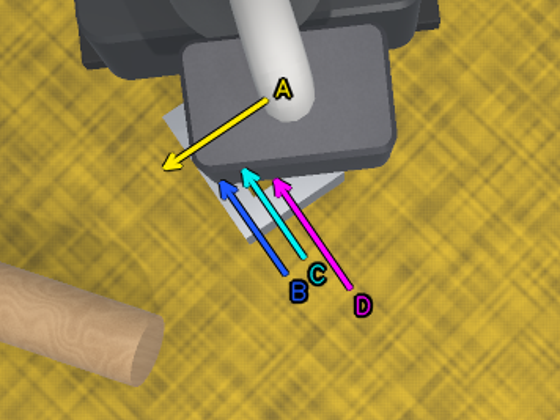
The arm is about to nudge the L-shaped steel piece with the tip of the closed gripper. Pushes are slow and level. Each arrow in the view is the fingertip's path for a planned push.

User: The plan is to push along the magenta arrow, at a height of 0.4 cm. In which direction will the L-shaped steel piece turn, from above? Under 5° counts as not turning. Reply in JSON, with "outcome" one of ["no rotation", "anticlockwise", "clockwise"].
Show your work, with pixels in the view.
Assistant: The push goes from (349, 287) to (276, 181).
In the view, it goes mostly up.
The center of mass is at (249, 179).
The push's line passes right of the center of mass.
Pushing up, right of the center of mass, turns it counterclockwise.
Answer: {"outcome": "anticlockwise"}
